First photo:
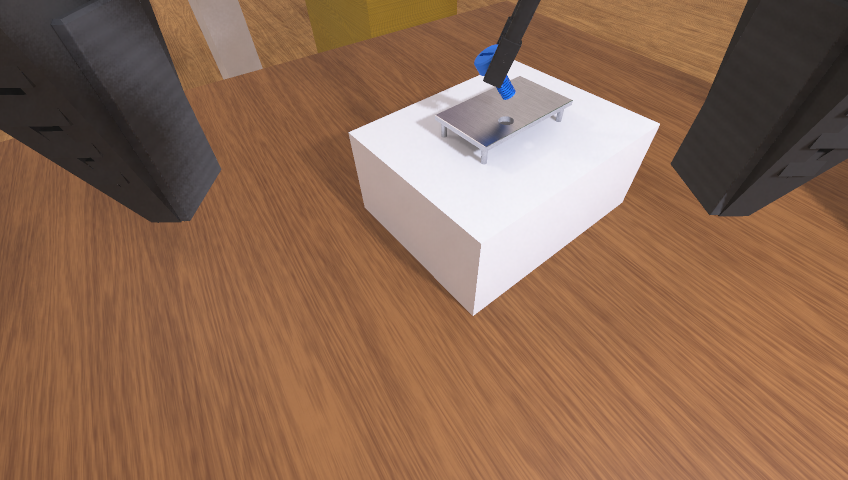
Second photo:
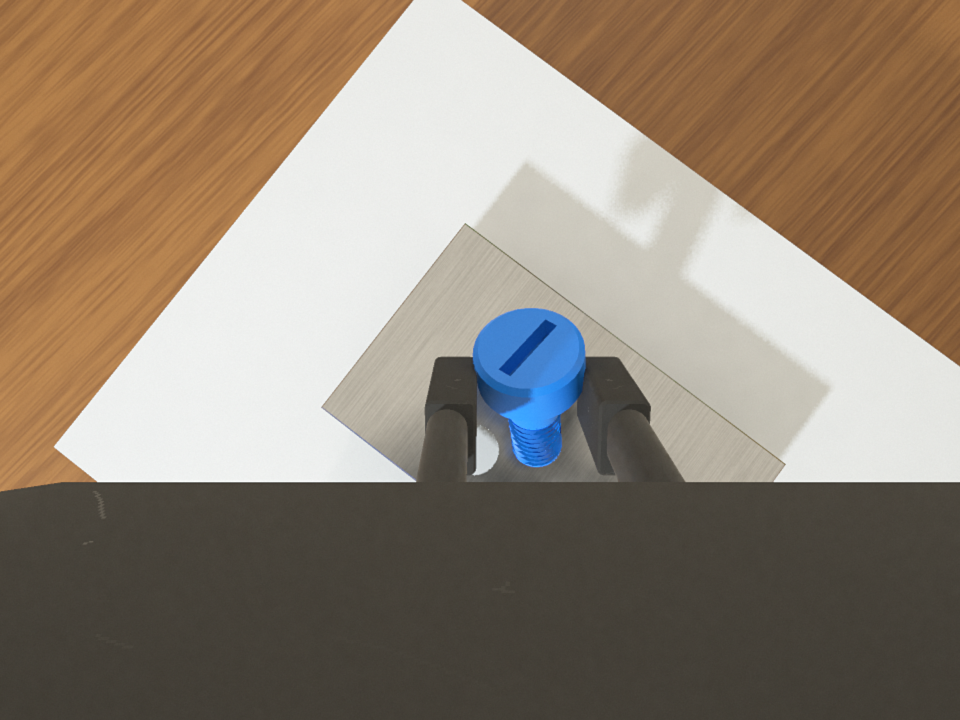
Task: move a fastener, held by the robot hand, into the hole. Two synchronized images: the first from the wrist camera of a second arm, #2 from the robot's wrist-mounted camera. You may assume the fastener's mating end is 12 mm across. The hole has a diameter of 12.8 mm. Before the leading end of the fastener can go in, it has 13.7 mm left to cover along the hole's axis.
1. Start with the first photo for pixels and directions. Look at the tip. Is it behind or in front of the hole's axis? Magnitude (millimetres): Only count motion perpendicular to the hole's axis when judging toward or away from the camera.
Behind, 15 mm

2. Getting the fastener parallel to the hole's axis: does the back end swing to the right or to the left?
Right
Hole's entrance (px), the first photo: [506, 120]
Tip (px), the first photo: [509, 95]
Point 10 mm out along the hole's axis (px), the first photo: [507, 109]
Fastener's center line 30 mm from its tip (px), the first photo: [492, 63]
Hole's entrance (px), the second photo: [473, 449]
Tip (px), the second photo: [537, 446]
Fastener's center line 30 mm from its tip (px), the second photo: [530, 372]
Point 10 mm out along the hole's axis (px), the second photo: [473, 450]
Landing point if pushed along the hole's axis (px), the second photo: [533, 445]
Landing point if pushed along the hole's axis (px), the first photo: [506, 110]
